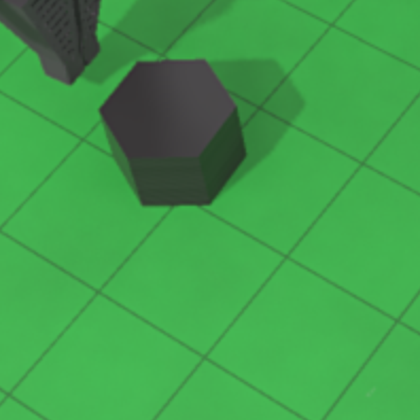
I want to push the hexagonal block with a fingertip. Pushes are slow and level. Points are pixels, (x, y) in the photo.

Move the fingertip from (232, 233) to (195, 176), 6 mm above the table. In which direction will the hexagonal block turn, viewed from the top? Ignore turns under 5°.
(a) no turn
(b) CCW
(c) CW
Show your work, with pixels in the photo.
In the photo, it goes mostly up.
The center of mass is at (173, 133). Projected to the push's height, it's at (177, 147).
The push's line passes through the center of mass.
Pushing up, through the center of mass, slides it with almost no turn.
Answer: a
